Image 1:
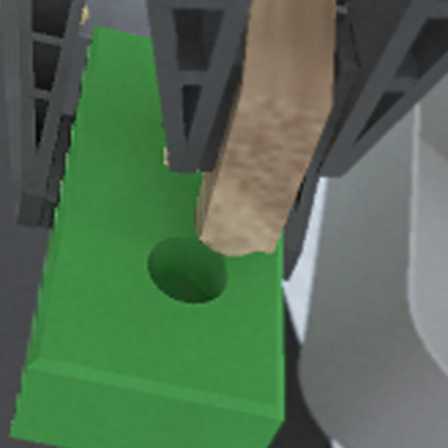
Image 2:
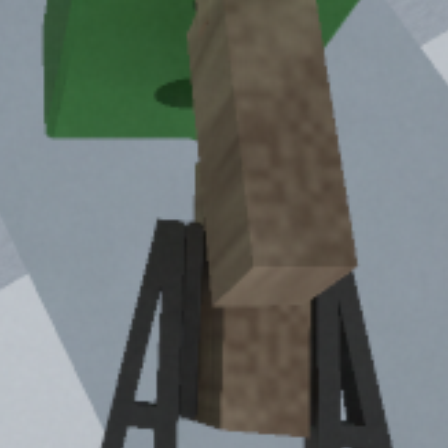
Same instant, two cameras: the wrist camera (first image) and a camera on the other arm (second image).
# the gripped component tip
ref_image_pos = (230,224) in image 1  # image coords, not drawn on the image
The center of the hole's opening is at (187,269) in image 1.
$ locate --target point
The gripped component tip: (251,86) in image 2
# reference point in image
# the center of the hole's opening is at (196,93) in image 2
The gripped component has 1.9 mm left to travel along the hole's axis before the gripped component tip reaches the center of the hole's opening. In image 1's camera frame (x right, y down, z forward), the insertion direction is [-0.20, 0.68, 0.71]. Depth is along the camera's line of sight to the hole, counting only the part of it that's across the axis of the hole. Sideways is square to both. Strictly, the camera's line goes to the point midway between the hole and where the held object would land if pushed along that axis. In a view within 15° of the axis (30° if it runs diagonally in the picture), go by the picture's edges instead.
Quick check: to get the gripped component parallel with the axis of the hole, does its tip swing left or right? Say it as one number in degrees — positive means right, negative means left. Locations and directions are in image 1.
-3
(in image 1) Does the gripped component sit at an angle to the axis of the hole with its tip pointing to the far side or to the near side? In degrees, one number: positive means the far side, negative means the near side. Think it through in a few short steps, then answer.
If it were straight, the gripped component would be seen about 43° from end-on
It's seen about 33° from end-on
Its tail end leans 43 - 33 = 10° to the near side, so its tip points to the far side
Answer: 10
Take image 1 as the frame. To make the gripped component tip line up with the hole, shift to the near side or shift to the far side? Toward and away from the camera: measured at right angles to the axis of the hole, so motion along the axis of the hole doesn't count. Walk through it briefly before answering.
Image 1: tip at (230,224), hole at (187,269)
Image 2: tip at (251,86), hole at (196,93)
Let g be the gap along the axis, d the offset away from image 1's camera, and s the offset to the right in image 1
s ≈ 2.7 mm
In image 1 it looks 7.1 mm out along the axis: 0.64 g + 0.77 d - 0.01 s = 7.1
In image 2 it looks -0.3 mm out along the axis: 0.93 g - 0.32 d + 0.17 s = -0.3
Solving: g = 1.8 mm, d = 7.7 mm
Answer: near side
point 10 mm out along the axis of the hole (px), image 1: (209,215)
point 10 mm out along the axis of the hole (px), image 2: (204,177)
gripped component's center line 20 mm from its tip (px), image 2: (246,275)
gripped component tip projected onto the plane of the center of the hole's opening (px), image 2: (249,70)
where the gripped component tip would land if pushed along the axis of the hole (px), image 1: (226,233)
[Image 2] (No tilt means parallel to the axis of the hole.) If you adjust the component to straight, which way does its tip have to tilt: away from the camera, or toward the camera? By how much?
Away from the camera, 7 degrees
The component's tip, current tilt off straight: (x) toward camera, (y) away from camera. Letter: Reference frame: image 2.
x
